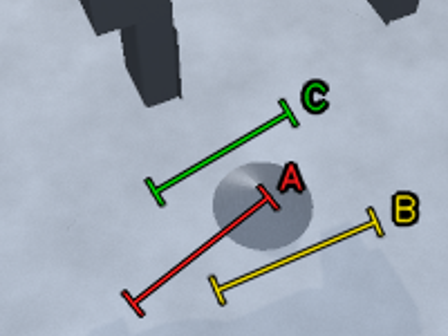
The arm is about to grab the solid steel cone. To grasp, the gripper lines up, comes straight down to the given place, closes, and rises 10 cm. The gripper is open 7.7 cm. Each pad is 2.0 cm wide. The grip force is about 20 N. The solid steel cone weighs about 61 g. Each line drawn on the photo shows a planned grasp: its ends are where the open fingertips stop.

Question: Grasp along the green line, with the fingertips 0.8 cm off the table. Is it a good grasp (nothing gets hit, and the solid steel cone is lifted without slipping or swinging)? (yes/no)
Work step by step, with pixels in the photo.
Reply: Open fingertips: [155, 192] and [288, 113]
Way in: clear.
Between the pads: nothing. They close 0.6 cm short of it.
Answer: no
